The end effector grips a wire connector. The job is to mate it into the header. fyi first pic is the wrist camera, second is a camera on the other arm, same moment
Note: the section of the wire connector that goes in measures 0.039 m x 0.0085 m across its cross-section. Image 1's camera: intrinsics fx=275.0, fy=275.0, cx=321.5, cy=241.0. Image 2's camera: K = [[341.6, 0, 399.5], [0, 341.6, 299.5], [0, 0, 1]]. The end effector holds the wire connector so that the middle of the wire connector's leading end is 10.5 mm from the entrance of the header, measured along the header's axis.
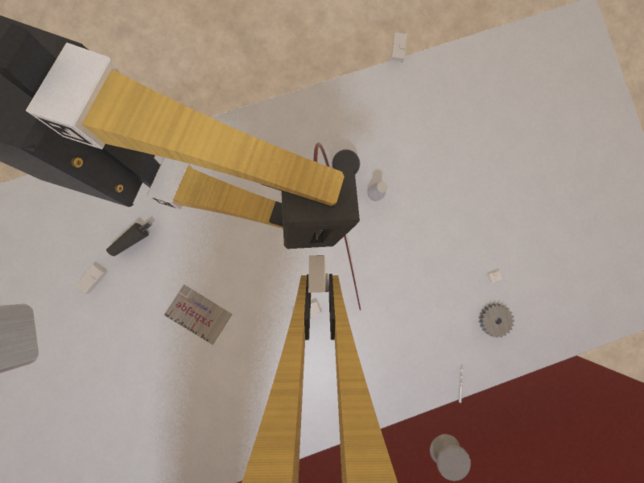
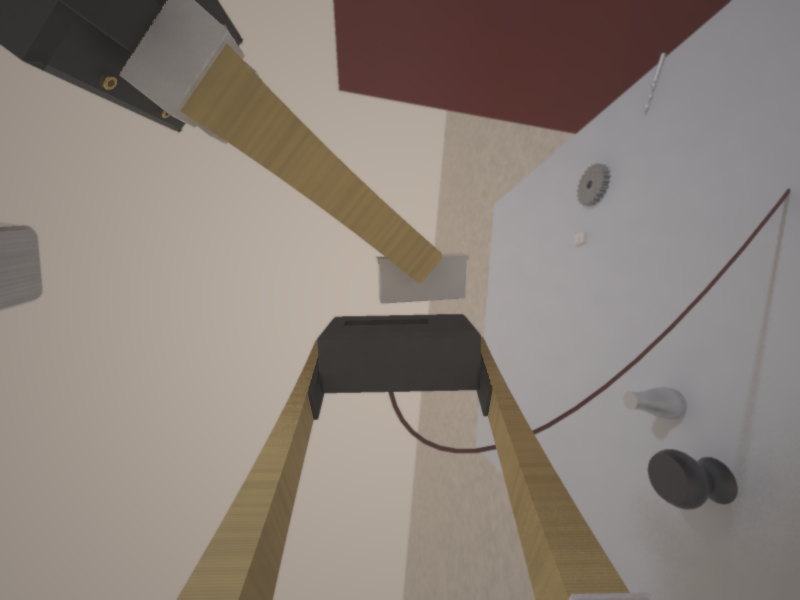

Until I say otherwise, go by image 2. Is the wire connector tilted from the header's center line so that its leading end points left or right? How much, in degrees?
0°
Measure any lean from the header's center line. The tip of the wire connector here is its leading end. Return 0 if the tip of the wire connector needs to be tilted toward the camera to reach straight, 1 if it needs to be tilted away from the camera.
0
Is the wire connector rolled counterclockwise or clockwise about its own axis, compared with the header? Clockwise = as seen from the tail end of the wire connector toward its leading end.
Counterclockwise
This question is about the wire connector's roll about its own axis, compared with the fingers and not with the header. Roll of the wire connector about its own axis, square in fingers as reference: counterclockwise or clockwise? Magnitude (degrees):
3° counterclockwise
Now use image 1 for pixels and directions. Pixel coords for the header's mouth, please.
(320, 237)
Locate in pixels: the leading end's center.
(318, 259)
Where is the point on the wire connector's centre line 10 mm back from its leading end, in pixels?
(318, 275)
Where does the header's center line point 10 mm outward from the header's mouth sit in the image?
(321, 254)
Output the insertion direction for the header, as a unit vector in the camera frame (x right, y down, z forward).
[-0.08, -0.98, 0.17]
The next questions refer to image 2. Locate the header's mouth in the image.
(386, 322)
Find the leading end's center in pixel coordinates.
(422, 298)
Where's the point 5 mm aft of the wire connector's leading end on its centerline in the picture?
(422, 288)
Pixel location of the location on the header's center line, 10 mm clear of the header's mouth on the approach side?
(386, 300)
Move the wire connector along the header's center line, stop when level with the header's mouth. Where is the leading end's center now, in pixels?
(422, 321)
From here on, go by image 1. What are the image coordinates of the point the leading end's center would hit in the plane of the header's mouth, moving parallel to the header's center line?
(317, 242)
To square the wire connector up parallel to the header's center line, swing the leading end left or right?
Left
